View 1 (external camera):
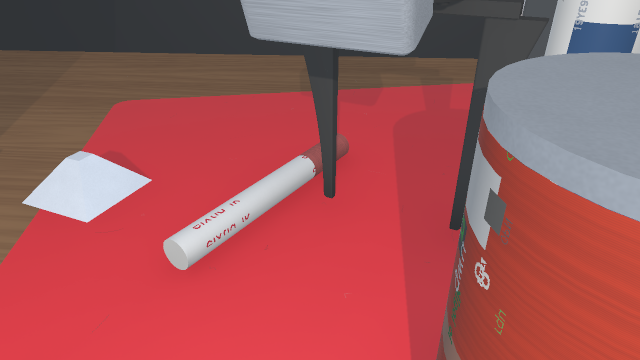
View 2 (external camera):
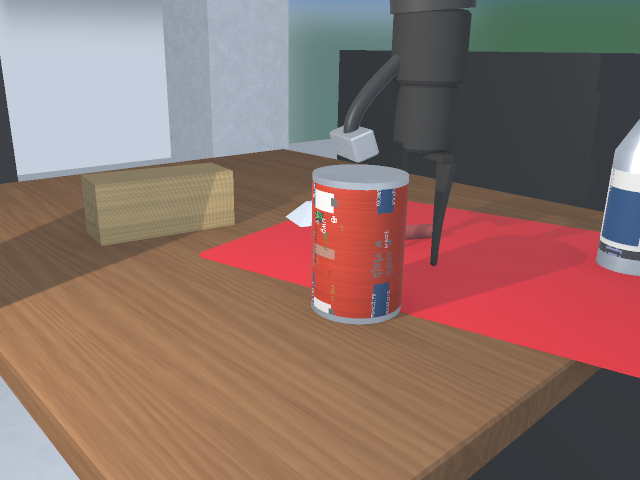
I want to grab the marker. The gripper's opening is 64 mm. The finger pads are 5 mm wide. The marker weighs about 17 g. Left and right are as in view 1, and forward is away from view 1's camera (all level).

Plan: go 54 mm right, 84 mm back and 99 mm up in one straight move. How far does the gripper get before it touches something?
All the way
